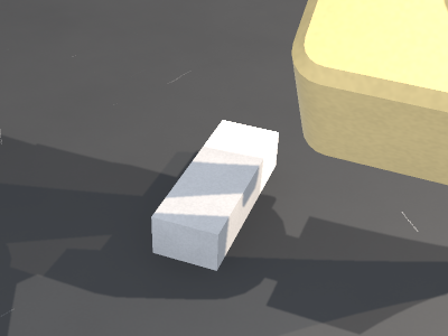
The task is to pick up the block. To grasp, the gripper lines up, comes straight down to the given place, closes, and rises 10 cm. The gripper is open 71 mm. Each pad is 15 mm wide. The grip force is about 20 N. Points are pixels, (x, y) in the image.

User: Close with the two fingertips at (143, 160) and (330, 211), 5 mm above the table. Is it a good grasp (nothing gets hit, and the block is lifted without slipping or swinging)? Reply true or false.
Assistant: true
